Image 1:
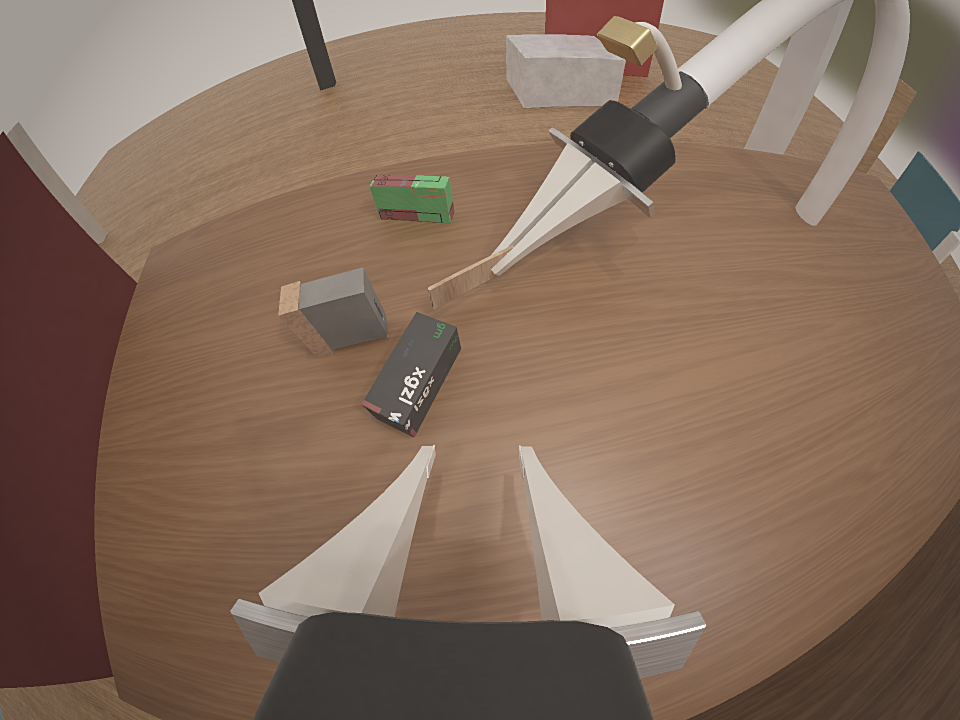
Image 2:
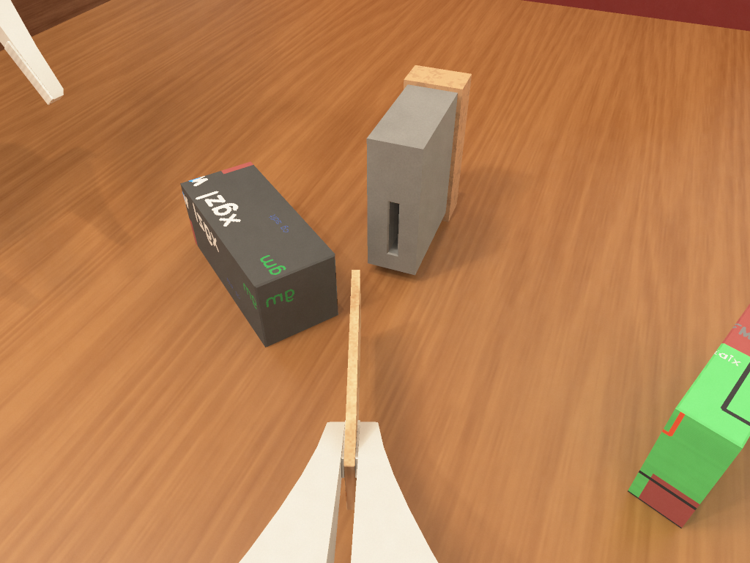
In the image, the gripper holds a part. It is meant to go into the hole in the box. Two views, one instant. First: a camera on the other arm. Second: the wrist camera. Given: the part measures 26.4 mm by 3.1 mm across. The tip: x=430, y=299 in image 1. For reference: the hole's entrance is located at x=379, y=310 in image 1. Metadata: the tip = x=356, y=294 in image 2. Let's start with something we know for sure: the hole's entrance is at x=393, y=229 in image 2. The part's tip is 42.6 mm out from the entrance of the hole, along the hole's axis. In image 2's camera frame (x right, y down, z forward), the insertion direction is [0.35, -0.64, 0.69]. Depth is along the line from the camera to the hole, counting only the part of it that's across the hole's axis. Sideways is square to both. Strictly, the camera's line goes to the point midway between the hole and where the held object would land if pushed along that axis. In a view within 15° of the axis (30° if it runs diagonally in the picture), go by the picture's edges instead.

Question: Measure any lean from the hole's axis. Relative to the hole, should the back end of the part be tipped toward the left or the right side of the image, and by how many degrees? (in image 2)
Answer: Toward the left side, 19.4 degrees

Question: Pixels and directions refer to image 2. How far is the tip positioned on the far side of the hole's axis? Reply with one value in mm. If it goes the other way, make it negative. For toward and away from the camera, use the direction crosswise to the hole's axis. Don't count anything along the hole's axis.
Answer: 0.4
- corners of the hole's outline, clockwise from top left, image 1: x=374, y=298, x=383, y=317, x=384, y=321, x=374, y=302
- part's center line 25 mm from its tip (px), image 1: x=457, y=284
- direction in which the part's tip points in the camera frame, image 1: [-0.84, 0.50, -0.22]
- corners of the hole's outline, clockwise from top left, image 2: x=389, y=202, x=398, y=204, x=397, y=255, x=387, y=253
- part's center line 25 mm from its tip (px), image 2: x=355, y=344
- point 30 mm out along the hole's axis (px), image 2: x=368, y=273
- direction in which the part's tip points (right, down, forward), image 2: [0.00, -0.69, 0.72]
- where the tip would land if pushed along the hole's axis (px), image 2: x=393, y=230
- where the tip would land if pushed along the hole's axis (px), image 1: x=379, y=310
